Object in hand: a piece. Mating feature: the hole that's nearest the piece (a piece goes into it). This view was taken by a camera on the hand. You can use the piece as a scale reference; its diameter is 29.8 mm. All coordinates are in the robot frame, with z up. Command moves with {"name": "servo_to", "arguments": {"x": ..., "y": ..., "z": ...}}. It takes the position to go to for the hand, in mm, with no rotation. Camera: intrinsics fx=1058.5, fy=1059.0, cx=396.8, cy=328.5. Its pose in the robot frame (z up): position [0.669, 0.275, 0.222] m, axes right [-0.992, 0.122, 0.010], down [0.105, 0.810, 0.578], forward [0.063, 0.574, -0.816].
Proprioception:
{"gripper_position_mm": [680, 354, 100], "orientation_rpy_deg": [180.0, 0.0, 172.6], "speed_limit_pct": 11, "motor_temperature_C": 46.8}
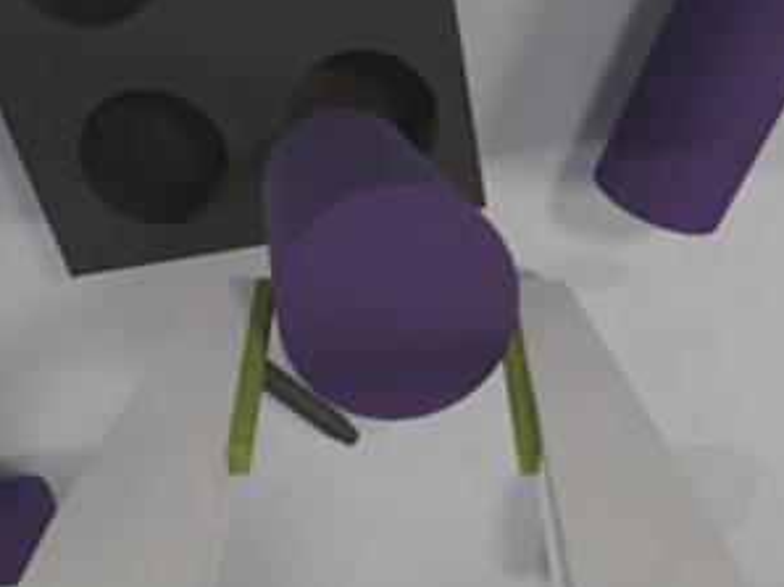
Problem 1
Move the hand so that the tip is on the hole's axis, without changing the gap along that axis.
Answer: {"name": "servo_to", "arguments": {"x": 676, "y": 350, "z": 100}}
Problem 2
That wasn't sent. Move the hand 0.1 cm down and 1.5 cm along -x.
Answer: {"name": "servo_to", "arguments": {"x": 665, "y": 354, "z": 99}}
